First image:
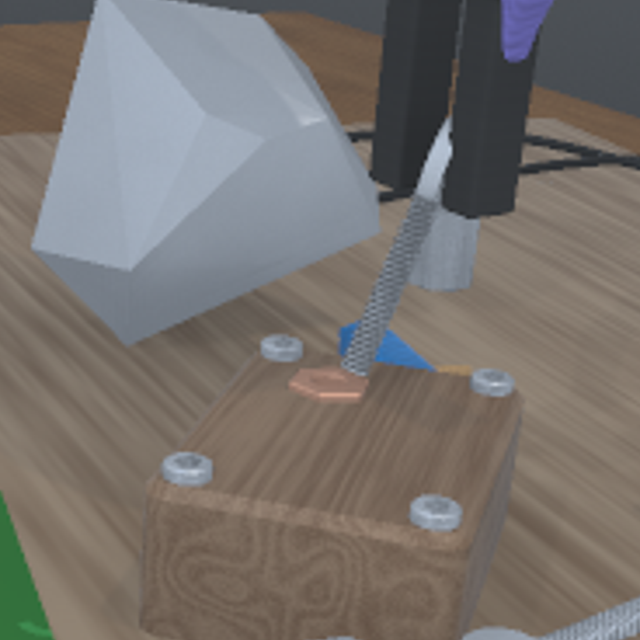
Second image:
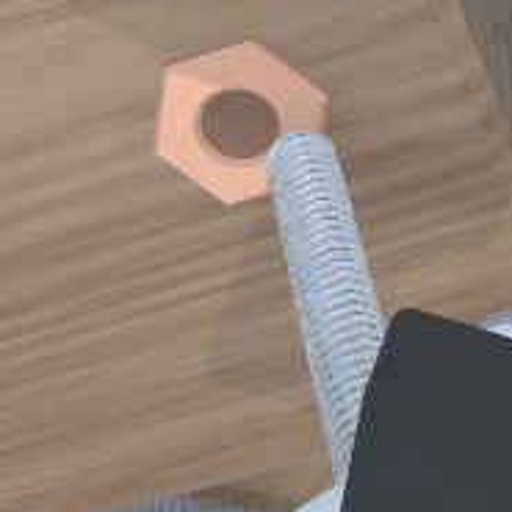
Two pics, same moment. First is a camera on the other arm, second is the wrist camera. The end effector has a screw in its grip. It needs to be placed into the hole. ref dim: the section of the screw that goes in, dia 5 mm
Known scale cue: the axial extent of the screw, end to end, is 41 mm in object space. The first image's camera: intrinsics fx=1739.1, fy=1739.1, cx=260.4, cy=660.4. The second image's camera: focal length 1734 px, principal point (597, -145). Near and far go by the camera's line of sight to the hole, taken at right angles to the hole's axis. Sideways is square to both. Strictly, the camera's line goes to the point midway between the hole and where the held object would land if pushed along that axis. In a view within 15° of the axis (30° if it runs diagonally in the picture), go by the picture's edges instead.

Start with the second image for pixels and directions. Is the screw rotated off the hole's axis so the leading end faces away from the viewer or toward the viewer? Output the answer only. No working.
Toward

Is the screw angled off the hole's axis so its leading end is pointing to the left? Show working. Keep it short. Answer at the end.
Leading end at (300, 157)
20 mm back along its center line: (353, 367)
If it were straight, that would be at (245, 331)
The difference has a component of 115.4 px to the right
At about 16.94 px/mm, that's 115.4 / 16.94 = 6.8 mm
Its tail end leans asin(6.8 / 20) = 20° that way, so its leading end points to the left
Final answer: Yes
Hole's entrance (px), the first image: (329, 380)
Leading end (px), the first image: (353, 370)
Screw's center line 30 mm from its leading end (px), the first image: (431, 188)
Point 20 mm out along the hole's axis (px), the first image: (341, 254)
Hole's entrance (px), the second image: (238, 127)
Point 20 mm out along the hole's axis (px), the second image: (172, 296)
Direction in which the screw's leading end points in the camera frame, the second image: [-0.30, -0.48, 0.82]
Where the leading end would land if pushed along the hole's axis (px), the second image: (302, 150)
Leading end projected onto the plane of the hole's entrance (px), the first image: (353, 375)
